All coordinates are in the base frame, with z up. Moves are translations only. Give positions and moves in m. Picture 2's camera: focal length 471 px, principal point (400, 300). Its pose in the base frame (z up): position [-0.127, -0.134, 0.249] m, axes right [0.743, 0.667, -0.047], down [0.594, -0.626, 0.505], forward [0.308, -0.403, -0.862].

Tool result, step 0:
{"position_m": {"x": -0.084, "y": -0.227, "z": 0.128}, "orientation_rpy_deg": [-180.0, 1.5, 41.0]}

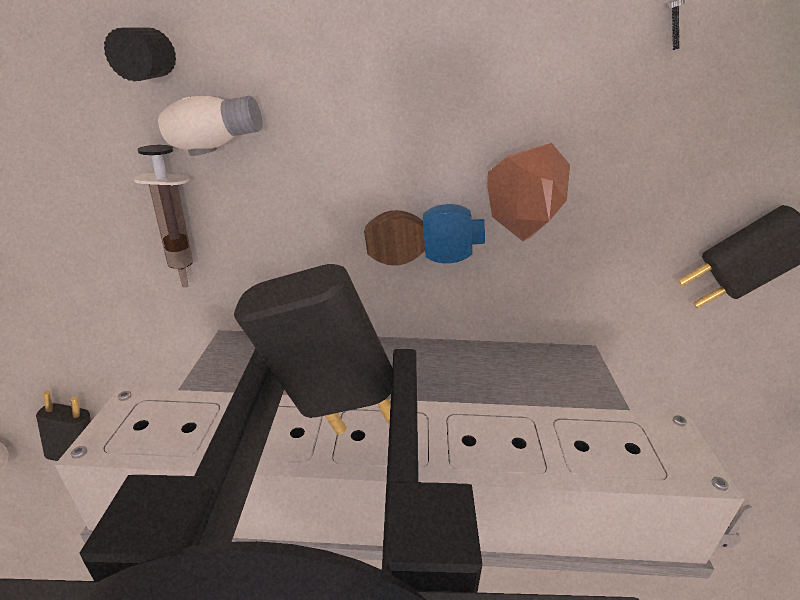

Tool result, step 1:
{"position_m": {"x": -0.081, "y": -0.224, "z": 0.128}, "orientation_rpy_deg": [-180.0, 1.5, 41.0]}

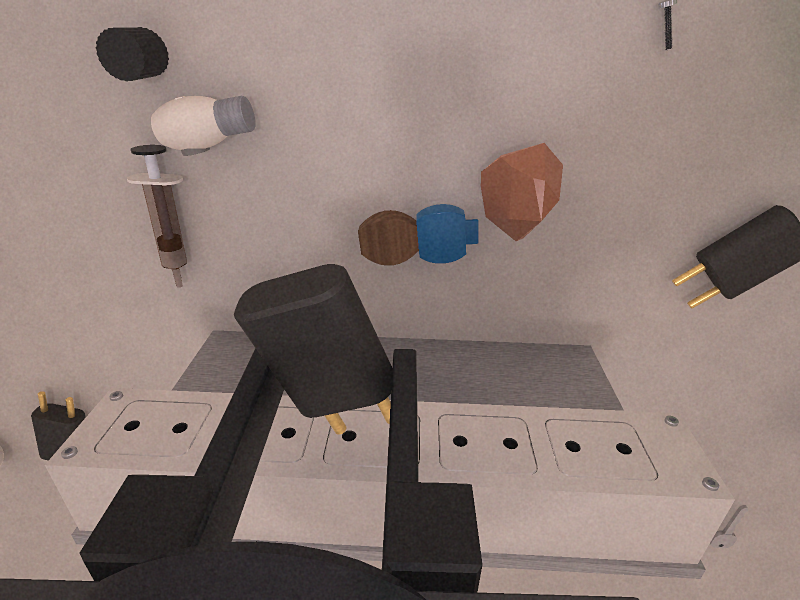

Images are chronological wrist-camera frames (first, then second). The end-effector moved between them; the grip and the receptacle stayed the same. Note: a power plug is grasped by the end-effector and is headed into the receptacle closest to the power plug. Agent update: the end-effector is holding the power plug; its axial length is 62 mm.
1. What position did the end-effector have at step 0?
{"x": -0.084, "y": -0.227, "z": 0.128}
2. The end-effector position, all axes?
{"x": -0.081, "y": -0.224, "z": 0.128}
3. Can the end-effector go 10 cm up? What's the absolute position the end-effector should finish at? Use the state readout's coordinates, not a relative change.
{"x": -0.081, "y": -0.224, "z": 0.228}
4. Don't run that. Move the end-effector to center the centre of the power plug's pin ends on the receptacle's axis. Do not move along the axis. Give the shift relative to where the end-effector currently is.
{"x": 0.001, "y": 0.001, "z": -0.010}
